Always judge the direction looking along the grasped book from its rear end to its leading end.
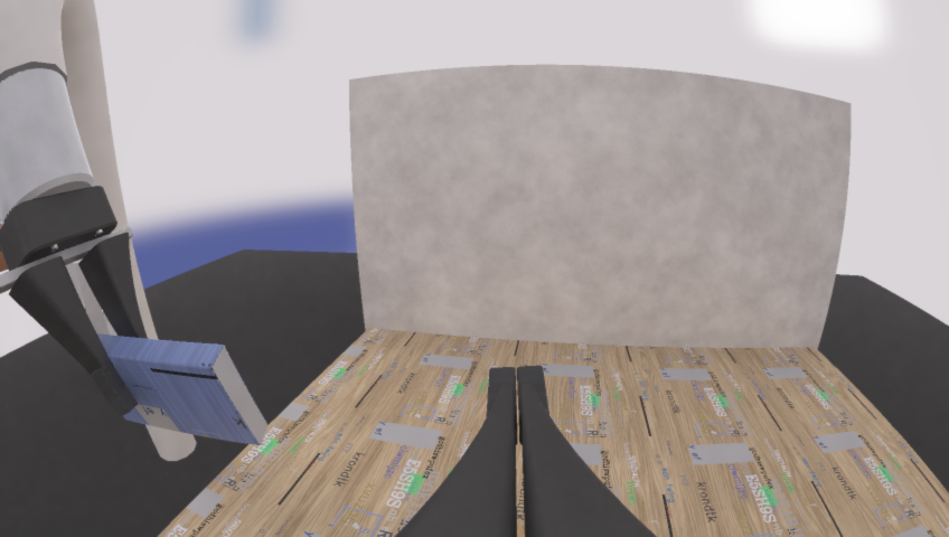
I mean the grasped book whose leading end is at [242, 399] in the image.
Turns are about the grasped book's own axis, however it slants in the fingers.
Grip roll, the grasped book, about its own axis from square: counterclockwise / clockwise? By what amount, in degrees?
clockwise, 18 degrees
